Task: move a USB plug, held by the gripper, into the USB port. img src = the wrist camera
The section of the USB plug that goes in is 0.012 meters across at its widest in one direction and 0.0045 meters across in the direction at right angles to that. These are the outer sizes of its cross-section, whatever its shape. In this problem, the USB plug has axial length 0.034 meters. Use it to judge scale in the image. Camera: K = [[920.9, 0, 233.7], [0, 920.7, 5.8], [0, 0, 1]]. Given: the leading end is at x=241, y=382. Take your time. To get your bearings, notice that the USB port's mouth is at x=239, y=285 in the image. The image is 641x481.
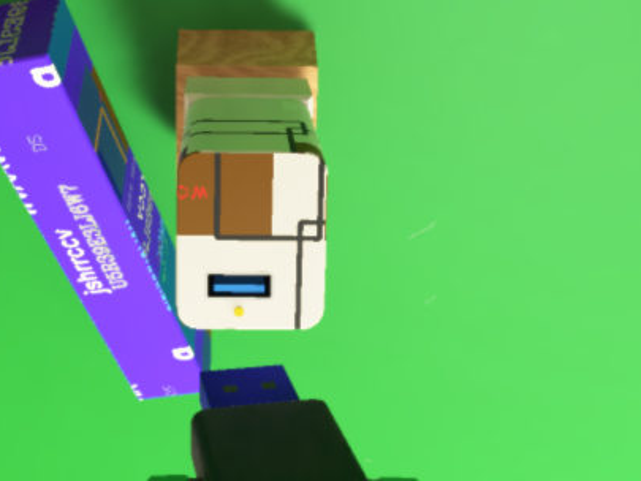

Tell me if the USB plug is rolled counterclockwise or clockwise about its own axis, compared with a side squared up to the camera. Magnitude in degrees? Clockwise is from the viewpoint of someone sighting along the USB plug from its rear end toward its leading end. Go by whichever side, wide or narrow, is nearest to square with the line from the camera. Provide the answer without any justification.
21 degrees clockwise

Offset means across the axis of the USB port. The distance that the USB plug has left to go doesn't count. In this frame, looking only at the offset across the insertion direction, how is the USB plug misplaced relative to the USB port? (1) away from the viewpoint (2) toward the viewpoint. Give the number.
2

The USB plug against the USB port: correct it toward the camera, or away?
away

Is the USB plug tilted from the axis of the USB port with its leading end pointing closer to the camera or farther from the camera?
farther

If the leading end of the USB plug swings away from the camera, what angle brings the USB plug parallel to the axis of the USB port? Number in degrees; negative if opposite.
-4

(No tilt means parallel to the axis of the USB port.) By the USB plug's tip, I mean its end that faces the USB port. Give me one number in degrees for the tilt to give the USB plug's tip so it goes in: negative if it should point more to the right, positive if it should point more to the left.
-10°

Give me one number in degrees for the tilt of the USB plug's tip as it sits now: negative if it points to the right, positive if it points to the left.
+10°
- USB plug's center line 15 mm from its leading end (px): x=264, y=441
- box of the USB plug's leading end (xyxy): [198, 363, 283, 401]
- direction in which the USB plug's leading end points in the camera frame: [-0.18, -0.09, 0.98]
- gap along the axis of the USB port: 46.1 mm
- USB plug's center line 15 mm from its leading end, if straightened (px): x=243, y=451
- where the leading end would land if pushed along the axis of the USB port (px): x=238, y=243
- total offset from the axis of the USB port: 8.7 mm
